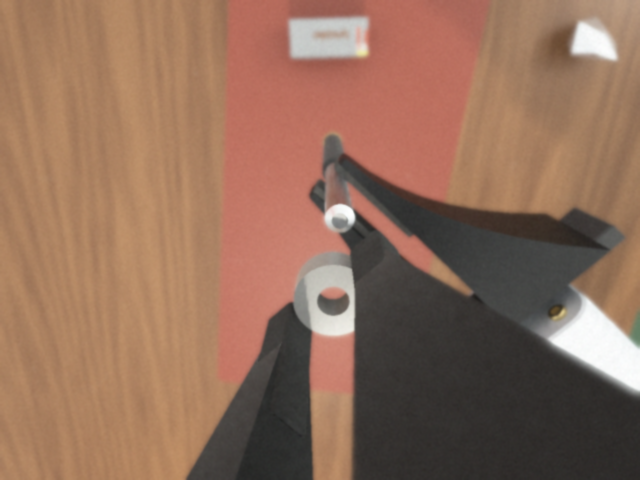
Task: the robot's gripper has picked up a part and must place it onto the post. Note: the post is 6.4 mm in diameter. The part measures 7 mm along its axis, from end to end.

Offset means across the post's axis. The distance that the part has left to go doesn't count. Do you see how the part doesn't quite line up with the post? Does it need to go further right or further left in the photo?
It needs to go further right.
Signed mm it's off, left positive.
2 mm
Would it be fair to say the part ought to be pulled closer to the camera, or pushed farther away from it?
pulled
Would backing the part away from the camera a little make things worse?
Yes
